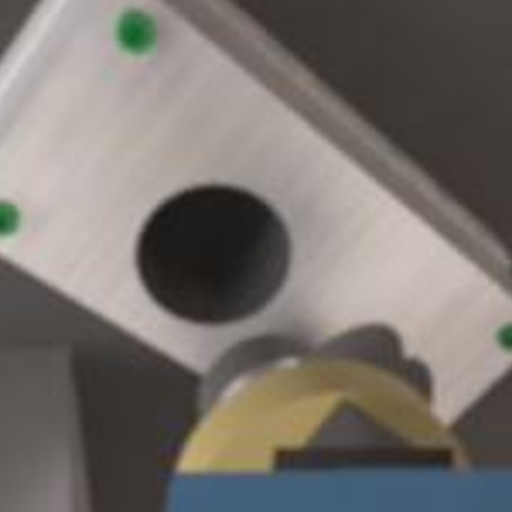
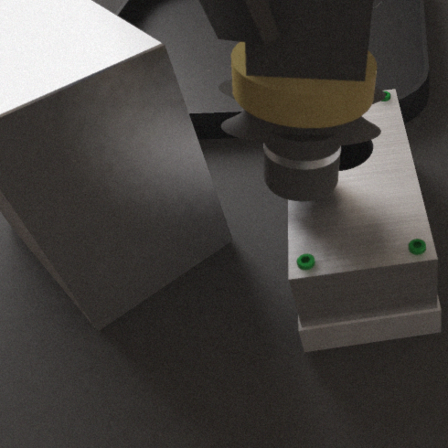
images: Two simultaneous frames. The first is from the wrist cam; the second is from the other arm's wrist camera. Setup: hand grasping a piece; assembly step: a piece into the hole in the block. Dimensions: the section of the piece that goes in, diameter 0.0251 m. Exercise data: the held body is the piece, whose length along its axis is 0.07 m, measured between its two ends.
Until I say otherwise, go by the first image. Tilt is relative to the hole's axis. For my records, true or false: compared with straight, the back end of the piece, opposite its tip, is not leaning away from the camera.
True
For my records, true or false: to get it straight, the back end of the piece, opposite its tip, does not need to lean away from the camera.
False
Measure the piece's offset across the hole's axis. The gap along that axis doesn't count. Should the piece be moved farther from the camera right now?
No
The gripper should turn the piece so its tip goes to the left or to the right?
So the tip goes to the right.
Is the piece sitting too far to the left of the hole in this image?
No
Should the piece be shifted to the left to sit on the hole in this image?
Yes
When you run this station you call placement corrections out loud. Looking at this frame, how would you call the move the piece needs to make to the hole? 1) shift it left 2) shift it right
1
